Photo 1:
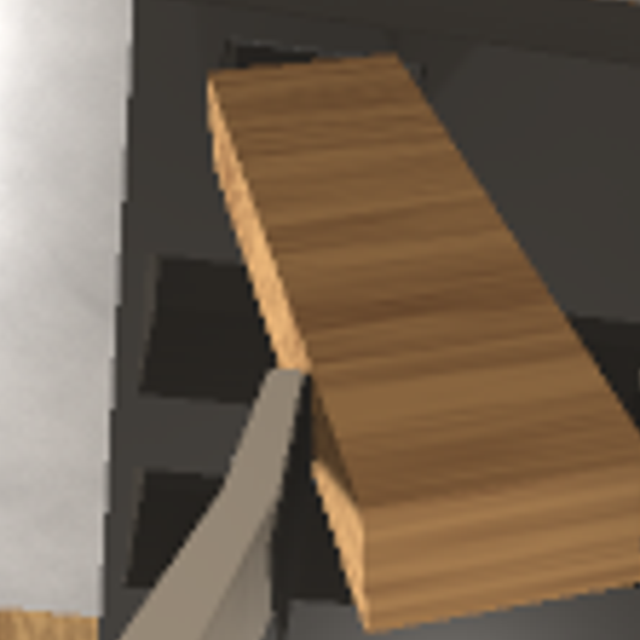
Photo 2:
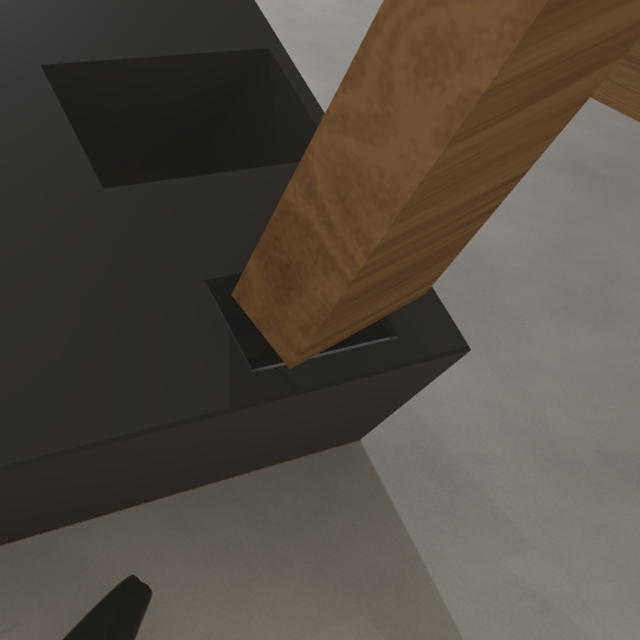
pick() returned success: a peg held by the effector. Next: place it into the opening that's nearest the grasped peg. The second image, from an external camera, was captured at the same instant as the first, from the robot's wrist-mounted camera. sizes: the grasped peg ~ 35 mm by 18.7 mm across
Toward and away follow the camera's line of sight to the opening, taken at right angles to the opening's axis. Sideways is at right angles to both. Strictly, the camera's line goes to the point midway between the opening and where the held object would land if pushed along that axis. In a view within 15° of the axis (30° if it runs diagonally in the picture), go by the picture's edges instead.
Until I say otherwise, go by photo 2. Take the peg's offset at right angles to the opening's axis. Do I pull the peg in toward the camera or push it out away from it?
Pull it in toward the camera, 2.3 mm.
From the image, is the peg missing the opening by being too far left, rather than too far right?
No
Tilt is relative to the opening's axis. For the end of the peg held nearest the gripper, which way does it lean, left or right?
left
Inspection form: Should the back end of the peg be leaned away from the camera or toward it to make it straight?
The back end should be leaned 10° away from the camera.
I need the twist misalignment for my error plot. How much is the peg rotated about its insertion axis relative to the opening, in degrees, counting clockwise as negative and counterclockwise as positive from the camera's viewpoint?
10°
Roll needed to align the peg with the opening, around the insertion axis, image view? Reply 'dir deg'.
cw 10
